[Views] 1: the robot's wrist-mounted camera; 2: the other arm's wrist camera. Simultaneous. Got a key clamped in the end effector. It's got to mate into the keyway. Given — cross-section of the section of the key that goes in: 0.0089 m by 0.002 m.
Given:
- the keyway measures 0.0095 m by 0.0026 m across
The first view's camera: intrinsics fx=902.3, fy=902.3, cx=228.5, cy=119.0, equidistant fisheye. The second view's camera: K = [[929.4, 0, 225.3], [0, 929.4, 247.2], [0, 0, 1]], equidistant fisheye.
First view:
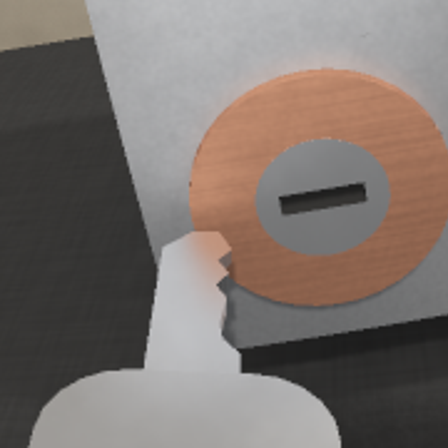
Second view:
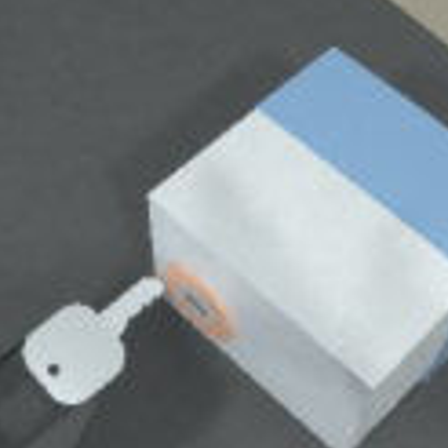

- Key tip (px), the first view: (206, 238)
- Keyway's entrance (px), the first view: (323, 199)
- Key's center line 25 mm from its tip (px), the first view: (189, 412)
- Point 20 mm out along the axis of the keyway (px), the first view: (342, 310)
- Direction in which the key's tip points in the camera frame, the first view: [0.04, -0.51, 0.86]
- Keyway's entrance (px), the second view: (196, 304)
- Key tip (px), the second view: (161, 283)
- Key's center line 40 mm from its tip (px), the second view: (60, 366)
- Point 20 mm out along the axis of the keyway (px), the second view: (148, 347)
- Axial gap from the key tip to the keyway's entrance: 2 mm
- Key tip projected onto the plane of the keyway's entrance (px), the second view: (166, 279)
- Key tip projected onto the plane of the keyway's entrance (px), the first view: (206, 227)

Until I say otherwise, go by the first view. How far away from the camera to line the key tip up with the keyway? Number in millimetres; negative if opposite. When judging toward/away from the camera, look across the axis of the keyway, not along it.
-3

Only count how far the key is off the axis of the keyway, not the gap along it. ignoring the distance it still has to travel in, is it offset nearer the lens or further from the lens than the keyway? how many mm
further from the lens, 3 mm

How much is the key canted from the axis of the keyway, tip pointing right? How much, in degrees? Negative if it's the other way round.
+3

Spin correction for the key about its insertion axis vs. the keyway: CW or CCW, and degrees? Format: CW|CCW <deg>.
CCW 11

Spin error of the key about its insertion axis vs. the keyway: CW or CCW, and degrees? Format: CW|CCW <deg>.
CW 11

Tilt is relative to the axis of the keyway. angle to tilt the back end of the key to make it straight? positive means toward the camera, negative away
+5°

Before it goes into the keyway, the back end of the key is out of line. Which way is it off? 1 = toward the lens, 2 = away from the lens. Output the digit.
2

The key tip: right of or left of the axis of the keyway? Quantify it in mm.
Left, 13 mm

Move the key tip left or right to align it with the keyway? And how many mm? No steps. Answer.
Right, 13 mm
